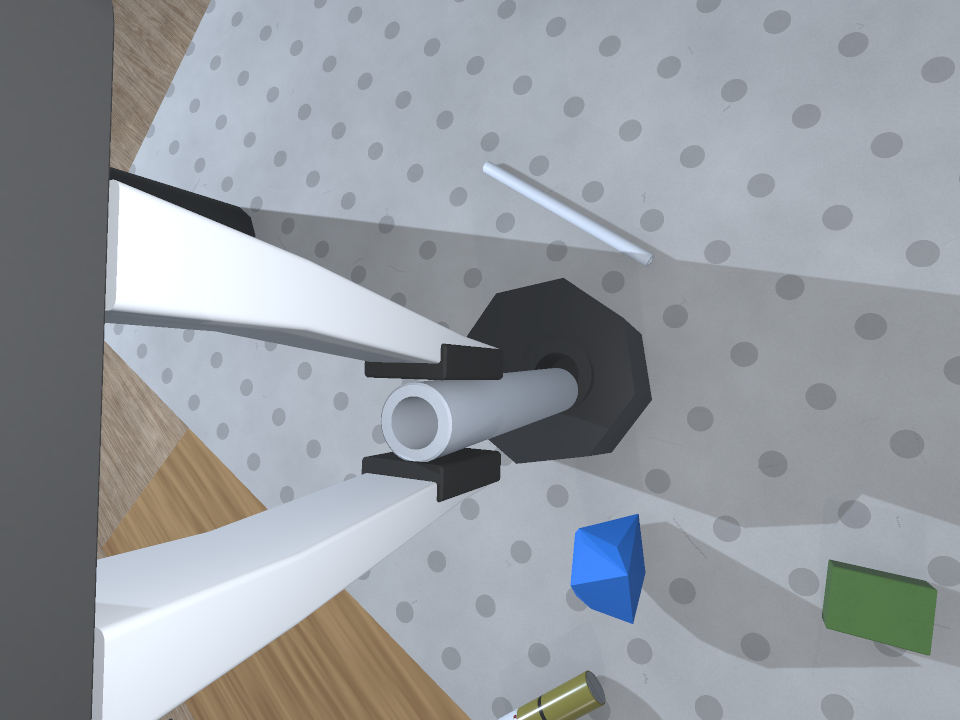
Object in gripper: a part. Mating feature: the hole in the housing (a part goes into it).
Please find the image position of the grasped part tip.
(556, 390)
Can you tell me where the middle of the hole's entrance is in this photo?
(556, 375)
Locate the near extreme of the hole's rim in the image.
(578, 380)
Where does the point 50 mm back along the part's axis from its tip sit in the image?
(513, 399)
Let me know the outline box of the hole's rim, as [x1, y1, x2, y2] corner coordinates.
[534, 352, 578, 398]
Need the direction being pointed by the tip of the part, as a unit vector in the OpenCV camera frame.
[0.39, -0.02, 0.92]
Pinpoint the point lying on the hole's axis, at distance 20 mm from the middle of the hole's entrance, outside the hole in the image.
(539, 370)
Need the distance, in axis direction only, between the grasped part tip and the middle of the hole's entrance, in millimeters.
2 mm
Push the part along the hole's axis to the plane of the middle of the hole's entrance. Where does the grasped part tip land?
(557, 390)
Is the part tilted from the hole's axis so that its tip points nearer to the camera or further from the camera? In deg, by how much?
Further, 3°
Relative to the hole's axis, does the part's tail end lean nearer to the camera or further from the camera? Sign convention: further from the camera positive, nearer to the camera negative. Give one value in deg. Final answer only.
-3
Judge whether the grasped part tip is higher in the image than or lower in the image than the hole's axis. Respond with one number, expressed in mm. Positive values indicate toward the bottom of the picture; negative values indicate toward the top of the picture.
6
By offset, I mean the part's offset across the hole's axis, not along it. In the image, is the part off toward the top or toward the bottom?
Bottom
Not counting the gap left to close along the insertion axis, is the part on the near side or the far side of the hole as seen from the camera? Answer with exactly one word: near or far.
near
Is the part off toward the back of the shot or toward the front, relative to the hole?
Toward the front
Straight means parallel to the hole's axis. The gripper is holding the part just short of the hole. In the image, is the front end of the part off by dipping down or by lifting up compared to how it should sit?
up
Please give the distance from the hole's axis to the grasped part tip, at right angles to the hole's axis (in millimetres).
6 mm
